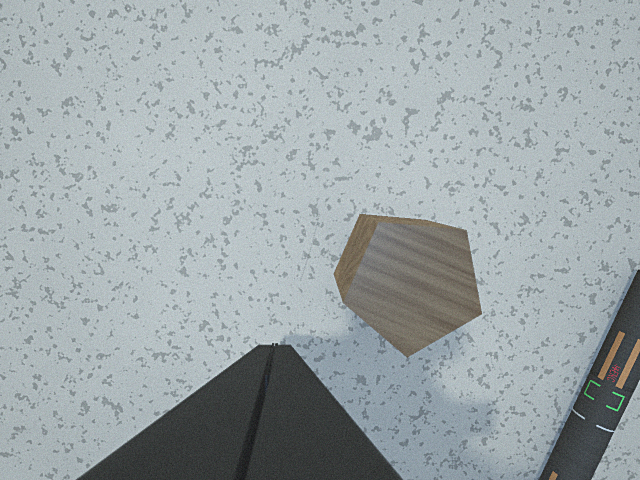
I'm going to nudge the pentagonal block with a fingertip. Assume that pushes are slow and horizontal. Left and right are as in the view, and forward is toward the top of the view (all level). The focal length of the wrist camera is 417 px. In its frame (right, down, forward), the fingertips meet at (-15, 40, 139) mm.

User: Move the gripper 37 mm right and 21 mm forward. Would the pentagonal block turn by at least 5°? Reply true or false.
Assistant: false

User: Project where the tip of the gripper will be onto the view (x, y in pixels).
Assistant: (387, 296)

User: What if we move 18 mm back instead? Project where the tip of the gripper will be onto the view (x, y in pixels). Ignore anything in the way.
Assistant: (275, 410)

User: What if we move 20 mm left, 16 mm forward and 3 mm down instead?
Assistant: (216, 310)

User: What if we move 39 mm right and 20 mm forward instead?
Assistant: (393, 301)

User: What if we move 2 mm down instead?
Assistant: (275, 358)
